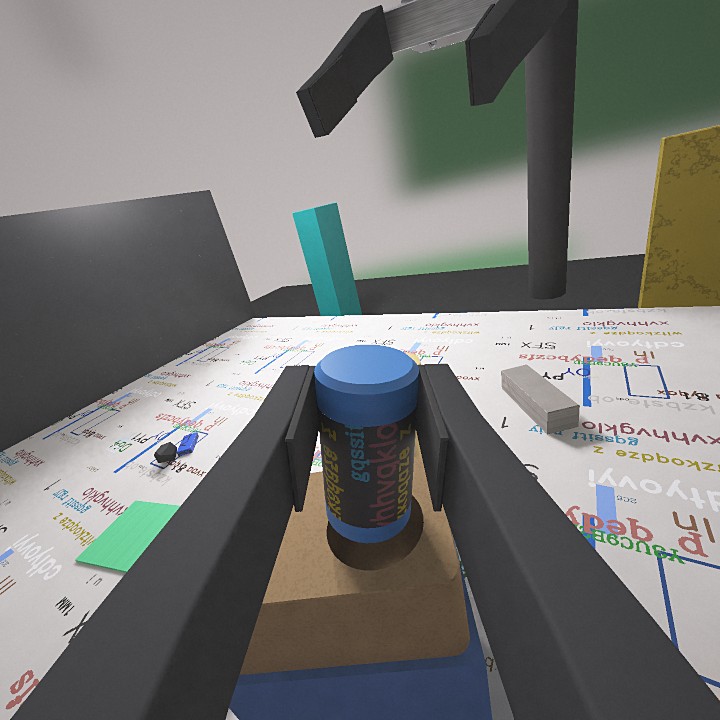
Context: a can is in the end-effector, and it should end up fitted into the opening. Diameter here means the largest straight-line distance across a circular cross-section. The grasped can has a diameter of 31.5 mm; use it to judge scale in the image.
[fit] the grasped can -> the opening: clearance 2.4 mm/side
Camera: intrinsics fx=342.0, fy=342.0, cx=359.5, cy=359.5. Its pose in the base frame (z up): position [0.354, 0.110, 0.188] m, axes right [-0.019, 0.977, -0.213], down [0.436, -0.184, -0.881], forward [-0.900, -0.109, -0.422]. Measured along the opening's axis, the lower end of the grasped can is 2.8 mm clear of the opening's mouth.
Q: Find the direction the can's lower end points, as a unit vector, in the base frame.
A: [0.01, -0.19, -0.98]

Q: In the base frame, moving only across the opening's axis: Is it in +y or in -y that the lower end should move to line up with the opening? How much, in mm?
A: 2 mm +y

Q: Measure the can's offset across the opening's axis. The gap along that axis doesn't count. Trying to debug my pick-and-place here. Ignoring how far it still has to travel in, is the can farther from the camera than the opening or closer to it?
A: Farther

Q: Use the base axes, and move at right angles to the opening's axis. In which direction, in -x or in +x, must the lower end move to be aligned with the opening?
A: +x

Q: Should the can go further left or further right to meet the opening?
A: right

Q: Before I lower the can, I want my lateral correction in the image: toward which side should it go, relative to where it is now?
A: The right.

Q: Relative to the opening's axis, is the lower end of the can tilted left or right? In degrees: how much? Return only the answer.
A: 11° left

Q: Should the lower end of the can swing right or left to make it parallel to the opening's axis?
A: right
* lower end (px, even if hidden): (368, 508)
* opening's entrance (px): (374, 521)
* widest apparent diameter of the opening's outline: 99 px
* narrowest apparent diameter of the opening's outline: 83 px
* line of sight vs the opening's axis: 40°
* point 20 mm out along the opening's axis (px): (362, 482)
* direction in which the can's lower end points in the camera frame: [0.02, 0.91, 0.42]
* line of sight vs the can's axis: 41°
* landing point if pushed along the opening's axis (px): (369, 514)
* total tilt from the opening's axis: 11°
